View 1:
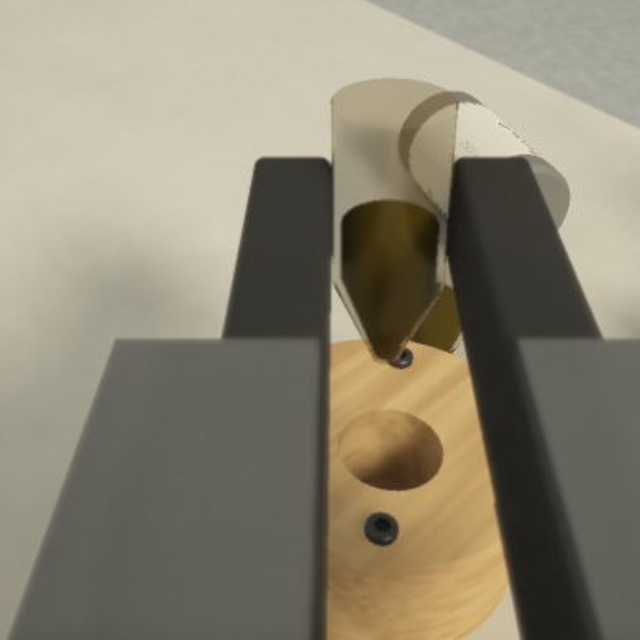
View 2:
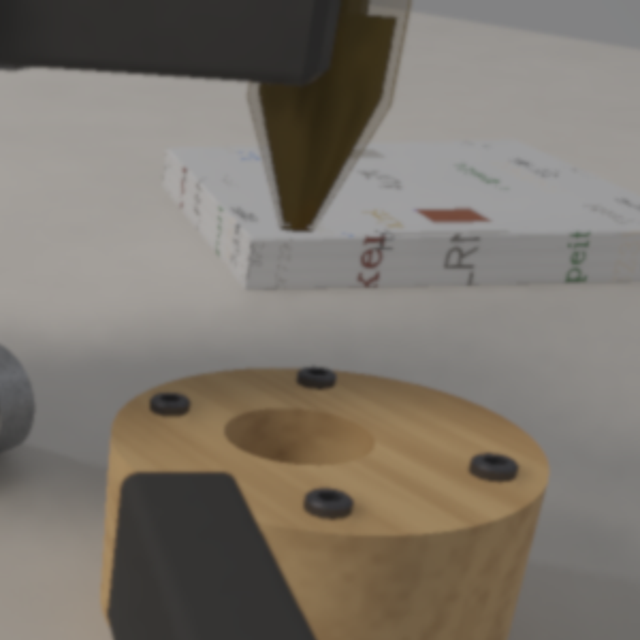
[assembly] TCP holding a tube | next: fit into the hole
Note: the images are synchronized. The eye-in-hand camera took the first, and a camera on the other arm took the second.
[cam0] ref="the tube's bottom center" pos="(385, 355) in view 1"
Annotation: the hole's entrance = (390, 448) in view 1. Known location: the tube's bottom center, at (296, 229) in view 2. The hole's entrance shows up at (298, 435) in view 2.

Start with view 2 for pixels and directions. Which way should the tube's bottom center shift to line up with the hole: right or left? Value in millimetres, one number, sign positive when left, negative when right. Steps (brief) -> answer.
Bottom at (296, 229), hole at (298, 435)
Gap along the axis ≈ 32.2 mm
Pushed straight in, it lands at (271, 420)
Its miss has a component of 29.0 px left
Scale that way ≈ 6.25 px/mm
Offset = 29.0 / 6.25 = 4.6 mm
=> -4.6
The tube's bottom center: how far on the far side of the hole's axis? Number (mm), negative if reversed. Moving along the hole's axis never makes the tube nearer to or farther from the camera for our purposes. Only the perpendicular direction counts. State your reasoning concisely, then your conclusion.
View 2: bottom at (296, 229), hole at (298, 435)
View 1: bottom at (385, 355), hole at (390, 448)
Let g be the gap along the axis, d the offset away from view 2's camera, and s the offset to the right in view 2
s ≈ -4.6 mm
In view 2 it looks 31.7 mm out along the axis: 0.92 g + 0.38 d = 31.7
In view 1 it looks -3.7 mm across the axis (right is positive): -0.96 d - 0.29 s = -3.7
Solving: g = 32.3 mm, d = 5.2 mm
=> +5.2
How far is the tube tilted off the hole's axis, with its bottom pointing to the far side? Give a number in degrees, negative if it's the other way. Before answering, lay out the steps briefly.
If it were straight, the tube would be seen about 76° from end-on
It's seen about 80° from end-on
Its rear end leans 80 - 76 = 4° to the far side, so its bottom points to the near side
=> -4
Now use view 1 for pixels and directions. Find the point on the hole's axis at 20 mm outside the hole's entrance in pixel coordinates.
(400, 383)
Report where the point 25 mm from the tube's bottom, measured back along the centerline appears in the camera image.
(389, 250)
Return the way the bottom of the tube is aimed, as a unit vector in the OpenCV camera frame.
[0.00, 0.85, 0.52]
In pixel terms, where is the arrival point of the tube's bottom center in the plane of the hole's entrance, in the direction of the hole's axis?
(370, 465)
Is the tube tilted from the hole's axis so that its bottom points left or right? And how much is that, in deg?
4° right
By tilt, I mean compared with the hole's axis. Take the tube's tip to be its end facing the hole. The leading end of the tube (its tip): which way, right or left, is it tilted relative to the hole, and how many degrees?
Right, 4°
